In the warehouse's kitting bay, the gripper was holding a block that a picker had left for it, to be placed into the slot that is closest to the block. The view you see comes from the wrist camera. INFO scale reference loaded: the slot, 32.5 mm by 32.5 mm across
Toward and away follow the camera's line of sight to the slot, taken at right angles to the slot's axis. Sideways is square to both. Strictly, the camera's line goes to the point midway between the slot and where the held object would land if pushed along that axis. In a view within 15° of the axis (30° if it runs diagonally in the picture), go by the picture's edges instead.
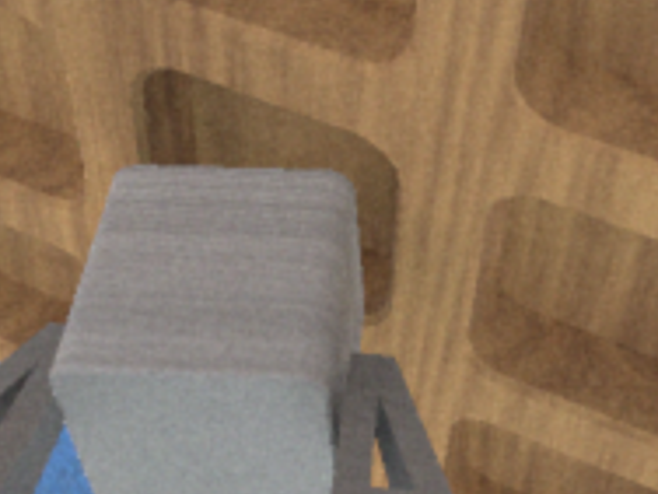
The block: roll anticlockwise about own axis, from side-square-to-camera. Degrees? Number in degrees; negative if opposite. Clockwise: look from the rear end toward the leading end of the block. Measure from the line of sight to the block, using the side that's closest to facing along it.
+14
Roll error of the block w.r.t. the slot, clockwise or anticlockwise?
Anticlockwise
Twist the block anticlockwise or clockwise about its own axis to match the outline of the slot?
Clockwise
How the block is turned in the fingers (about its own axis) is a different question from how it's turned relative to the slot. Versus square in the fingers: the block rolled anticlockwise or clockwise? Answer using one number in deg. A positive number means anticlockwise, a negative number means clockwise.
+6
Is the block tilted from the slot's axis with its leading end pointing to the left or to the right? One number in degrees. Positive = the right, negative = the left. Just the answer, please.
-18
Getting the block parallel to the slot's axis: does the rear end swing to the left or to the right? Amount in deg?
Left, 18°
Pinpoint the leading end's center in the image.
(245, 244)
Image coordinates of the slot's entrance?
(263, 203)
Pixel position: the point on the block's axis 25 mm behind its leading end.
(205, 439)
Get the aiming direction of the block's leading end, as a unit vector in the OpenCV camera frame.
[0.07, -0.67, 0.74]
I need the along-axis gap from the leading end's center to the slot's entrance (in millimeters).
6.1 mm
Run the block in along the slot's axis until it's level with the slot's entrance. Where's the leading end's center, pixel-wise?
(269, 207)
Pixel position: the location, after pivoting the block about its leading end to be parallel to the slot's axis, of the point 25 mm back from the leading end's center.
(127, 419)
